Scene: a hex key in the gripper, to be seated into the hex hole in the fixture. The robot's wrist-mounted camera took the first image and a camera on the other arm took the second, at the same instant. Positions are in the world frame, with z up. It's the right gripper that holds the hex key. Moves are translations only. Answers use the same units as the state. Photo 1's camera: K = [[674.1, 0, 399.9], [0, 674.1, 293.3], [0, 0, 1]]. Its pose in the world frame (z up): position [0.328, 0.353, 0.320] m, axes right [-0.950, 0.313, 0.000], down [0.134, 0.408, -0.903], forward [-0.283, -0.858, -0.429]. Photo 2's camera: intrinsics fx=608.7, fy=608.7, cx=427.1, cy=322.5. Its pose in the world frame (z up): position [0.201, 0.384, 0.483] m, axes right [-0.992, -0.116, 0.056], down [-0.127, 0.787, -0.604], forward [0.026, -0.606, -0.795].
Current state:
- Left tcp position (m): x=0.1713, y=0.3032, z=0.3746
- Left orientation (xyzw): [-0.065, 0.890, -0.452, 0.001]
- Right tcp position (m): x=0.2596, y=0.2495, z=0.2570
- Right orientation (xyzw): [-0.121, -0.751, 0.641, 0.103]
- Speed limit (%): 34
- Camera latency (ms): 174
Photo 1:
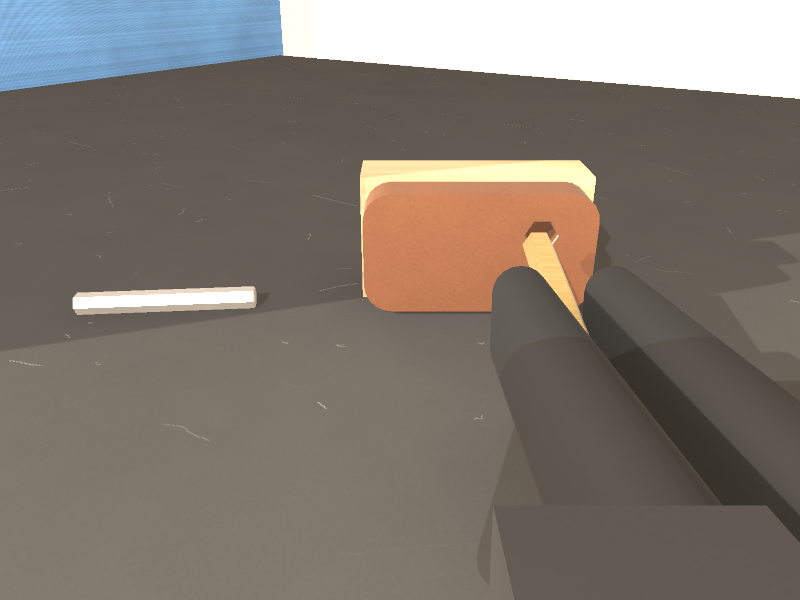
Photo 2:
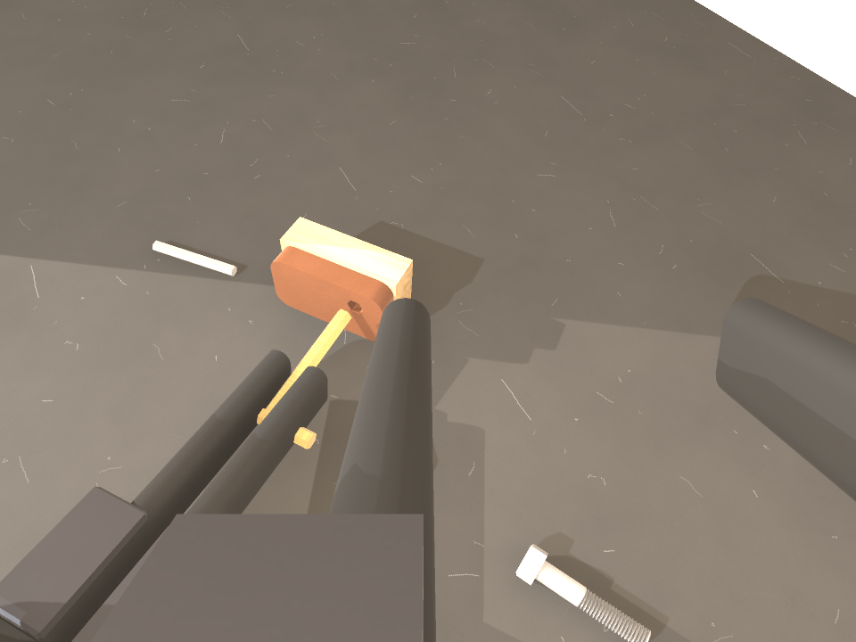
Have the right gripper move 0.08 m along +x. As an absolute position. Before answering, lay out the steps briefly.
Now at x=0.2596, y=0.2495, z=0.2570
Move by x=0.0800, y=0.0000, z=0.0000
x: 0.2596 + 0.0800 = 0.3396
y: 0.2495 + 0.0000 = 0.2495
z: 0.2570 + 0.0000 = 0.2570
Answer: x=0.3396, y=0.2495, z=0.2570

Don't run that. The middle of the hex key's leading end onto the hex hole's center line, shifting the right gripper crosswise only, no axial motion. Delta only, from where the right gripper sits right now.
x=-0.0020, y=0.0006, z=0.0002
